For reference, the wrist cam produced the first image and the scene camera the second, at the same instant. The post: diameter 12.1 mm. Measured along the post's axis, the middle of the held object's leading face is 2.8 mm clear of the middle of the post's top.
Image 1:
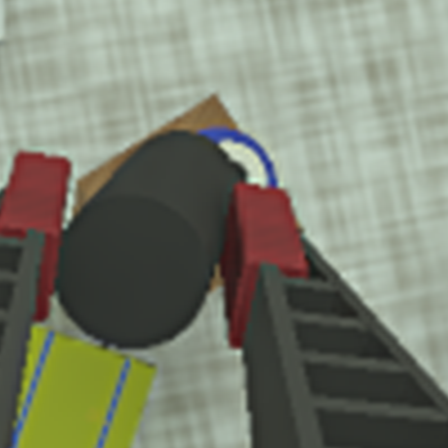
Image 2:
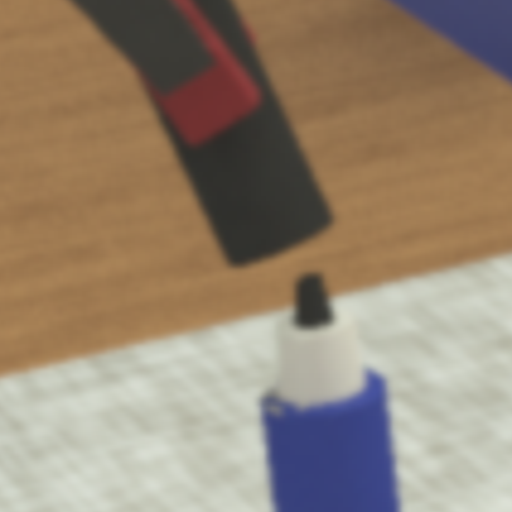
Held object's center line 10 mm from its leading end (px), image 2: (252, 181)

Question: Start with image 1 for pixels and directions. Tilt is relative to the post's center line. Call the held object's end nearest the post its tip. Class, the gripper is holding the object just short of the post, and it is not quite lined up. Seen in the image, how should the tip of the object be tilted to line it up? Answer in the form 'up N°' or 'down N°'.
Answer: down 16°

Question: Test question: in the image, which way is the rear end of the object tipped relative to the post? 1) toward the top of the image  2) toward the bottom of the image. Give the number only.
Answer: 2
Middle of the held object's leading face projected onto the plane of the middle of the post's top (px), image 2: (284, 262)
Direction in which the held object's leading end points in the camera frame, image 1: [0.12, -0.12, 0.98]
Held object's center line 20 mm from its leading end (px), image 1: (161, 221)
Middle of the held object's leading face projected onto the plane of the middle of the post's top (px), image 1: (178, 191)
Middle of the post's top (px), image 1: (235, 175)

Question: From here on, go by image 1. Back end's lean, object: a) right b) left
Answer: b
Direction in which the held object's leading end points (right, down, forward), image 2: [0.37, 0.91, 0.20]

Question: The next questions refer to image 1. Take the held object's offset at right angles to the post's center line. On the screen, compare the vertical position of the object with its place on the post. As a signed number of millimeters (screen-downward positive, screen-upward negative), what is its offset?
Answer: +2.2 mm
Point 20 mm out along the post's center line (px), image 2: (293, 145)
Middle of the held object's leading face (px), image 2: (282, 243)
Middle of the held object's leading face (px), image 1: (180, 189)
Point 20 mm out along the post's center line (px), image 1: (257, 159)
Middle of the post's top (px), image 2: (309, 277)

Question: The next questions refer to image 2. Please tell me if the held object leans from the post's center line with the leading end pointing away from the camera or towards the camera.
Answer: Towards

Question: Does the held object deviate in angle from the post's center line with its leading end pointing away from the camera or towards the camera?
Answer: Towards

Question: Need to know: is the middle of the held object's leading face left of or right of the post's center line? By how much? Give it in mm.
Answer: 3.1 mm left

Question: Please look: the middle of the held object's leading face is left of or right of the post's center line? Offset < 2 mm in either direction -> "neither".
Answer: Left
